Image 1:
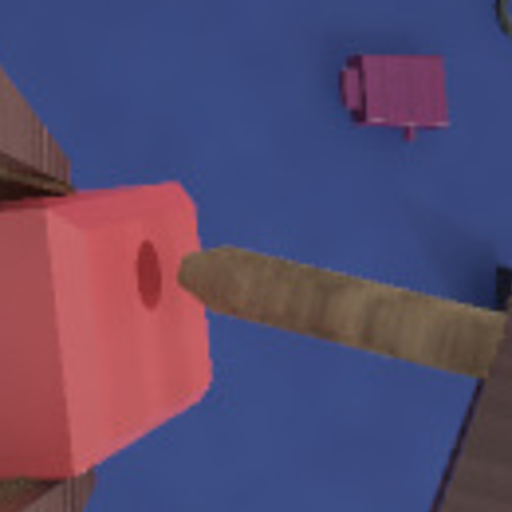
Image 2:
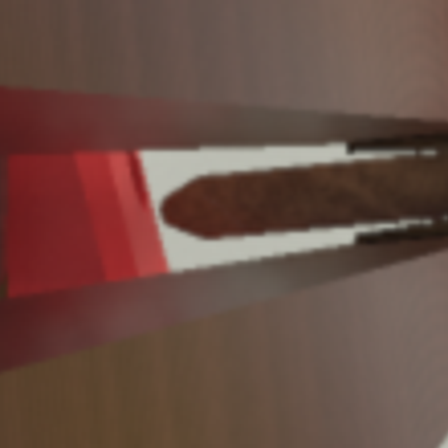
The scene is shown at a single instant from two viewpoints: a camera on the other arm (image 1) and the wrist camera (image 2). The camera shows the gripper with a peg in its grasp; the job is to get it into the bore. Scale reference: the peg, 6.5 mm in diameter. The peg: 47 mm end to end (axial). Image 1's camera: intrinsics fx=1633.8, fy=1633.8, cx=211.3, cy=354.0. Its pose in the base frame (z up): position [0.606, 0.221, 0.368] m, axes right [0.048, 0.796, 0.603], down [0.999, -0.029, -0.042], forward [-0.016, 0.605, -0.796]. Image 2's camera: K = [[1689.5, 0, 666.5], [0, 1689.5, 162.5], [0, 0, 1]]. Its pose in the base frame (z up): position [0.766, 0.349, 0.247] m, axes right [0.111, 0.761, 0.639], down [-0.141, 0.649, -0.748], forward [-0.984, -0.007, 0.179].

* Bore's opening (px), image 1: (149, 275)
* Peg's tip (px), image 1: (181, 268)
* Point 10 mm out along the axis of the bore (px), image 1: (251, 268)
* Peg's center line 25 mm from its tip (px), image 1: (436, 332)
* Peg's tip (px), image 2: (166, 211)
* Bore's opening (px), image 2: (137, 177)
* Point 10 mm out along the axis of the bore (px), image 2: (238, 153)
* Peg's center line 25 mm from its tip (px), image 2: (407, 188)
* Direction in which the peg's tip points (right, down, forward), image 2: [-0.98, 0.09, 0.18]
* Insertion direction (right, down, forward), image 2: [-0.96, 0.24, -0.14]
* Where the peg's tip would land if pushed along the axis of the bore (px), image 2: (147, 215)
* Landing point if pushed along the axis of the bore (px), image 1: (162, 270)
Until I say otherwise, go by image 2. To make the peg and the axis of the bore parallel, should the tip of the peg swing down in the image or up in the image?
Down
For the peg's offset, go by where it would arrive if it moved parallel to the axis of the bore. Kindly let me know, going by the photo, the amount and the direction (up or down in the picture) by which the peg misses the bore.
Down, 4 mm
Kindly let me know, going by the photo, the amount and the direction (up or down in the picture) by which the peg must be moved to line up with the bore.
Up, 4 mm
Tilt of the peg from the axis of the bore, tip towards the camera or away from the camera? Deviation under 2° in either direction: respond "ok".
Away
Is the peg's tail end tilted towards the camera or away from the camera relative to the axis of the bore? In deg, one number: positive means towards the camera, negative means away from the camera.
19
